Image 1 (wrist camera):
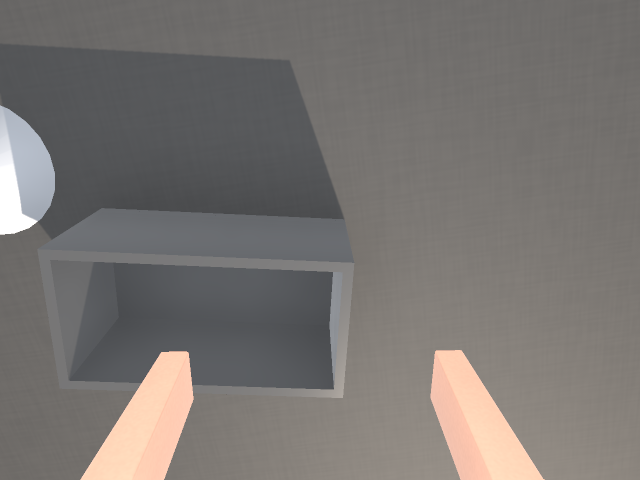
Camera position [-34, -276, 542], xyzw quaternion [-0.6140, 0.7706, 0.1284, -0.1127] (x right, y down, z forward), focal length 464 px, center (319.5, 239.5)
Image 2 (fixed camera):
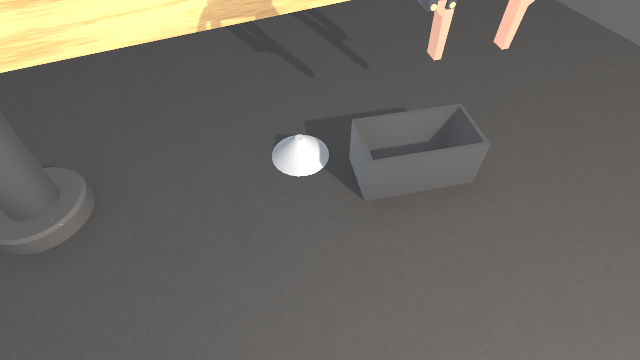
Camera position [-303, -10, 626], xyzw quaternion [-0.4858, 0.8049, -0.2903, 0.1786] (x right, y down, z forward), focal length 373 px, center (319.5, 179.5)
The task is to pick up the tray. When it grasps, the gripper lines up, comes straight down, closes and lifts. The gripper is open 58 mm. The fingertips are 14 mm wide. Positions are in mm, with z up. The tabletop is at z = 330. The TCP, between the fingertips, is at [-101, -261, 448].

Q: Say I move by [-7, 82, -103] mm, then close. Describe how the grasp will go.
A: It's held firmly, and lifts cleanly.

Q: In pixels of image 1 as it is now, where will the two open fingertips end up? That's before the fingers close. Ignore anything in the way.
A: [81, 287] and [207, 287]

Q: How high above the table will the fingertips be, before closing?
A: 15 mm

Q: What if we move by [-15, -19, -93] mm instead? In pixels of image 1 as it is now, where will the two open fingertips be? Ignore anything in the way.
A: [294, 264] and [427, 264]

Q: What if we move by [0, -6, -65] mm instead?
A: [250, 265] and [406, 265]
